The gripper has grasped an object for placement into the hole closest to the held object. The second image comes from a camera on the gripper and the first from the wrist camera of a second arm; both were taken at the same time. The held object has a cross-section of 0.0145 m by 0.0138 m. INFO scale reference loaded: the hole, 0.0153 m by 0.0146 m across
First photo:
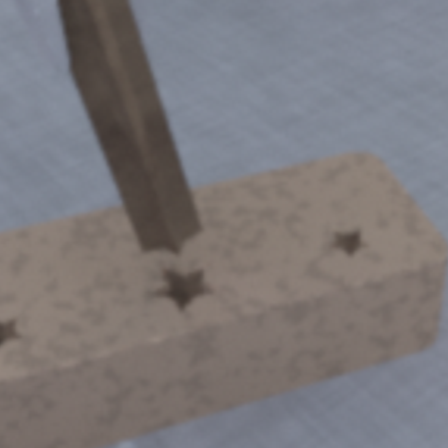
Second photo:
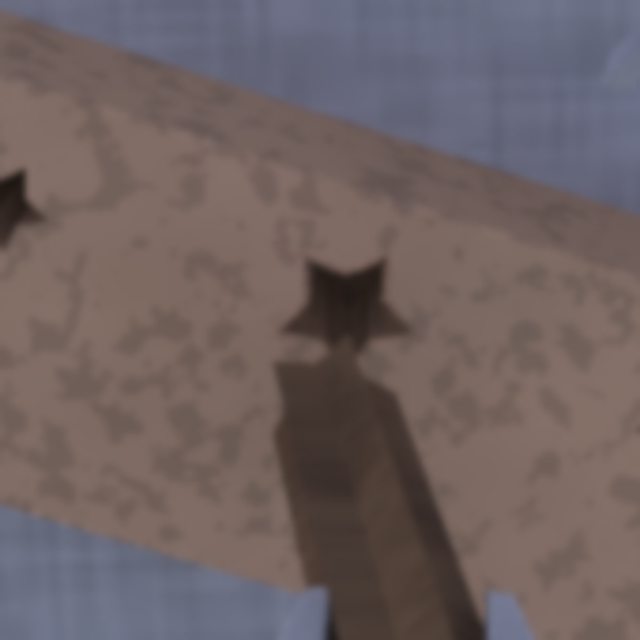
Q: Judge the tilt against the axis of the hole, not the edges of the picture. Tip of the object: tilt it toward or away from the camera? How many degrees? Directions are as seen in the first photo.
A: Toward, 2°
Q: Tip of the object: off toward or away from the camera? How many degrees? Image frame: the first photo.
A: Away, 2°
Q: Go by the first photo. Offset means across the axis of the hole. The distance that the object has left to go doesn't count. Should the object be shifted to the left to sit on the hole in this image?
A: No
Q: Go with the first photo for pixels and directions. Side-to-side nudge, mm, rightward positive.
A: 1 mm
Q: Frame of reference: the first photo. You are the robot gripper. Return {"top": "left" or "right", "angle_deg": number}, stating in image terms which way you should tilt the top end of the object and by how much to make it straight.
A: {"top": "right", "angle_deg": 8}
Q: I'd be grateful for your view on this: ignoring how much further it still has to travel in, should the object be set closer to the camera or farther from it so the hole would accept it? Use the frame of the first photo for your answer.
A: closer
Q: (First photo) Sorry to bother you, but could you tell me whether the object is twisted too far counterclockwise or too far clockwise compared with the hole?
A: Counterclockwise
